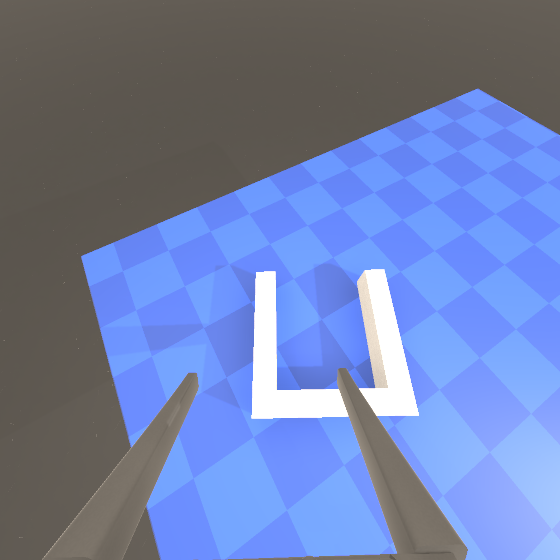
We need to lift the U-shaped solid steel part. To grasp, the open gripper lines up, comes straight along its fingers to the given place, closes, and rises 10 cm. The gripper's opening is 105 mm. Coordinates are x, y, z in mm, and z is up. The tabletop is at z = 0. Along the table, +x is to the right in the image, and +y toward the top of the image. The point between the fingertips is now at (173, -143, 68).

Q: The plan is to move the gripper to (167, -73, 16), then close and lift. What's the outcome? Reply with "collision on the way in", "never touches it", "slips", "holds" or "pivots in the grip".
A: pivots in the grip

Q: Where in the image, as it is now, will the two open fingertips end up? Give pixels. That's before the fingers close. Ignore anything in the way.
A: (216, 311) and (313, 309)

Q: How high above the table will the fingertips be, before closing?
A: 16 mm

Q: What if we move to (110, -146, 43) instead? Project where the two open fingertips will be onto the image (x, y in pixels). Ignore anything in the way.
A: (132, 385) and (257, 382)

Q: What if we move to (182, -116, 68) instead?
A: (213, 343) and (344, 340)

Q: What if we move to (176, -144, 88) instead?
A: (191, 380) and (347, 376)

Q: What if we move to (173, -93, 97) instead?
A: (195, 304) and (338, 300)
